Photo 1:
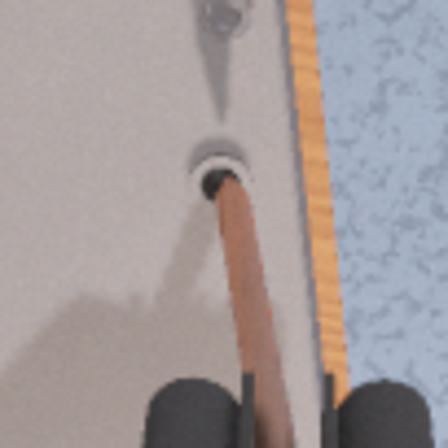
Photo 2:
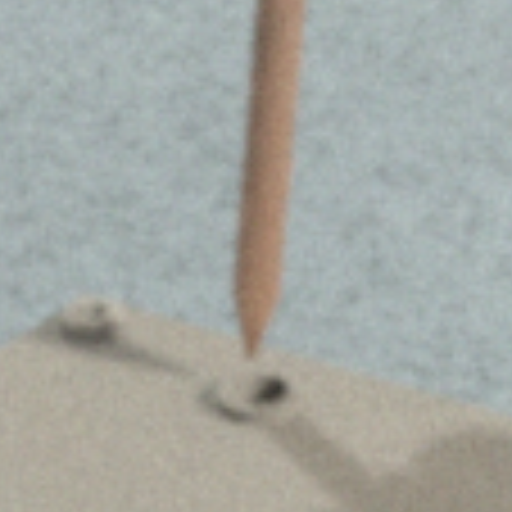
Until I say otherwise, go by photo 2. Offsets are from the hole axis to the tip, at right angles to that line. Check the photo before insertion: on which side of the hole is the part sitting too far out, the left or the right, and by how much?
The left, 0.6 mm
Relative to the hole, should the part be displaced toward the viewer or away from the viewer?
Toward the viewer
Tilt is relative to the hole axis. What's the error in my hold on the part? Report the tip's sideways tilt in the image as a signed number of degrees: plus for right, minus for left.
-8°
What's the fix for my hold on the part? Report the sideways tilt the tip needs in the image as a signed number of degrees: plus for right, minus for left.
8°
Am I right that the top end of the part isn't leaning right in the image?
No
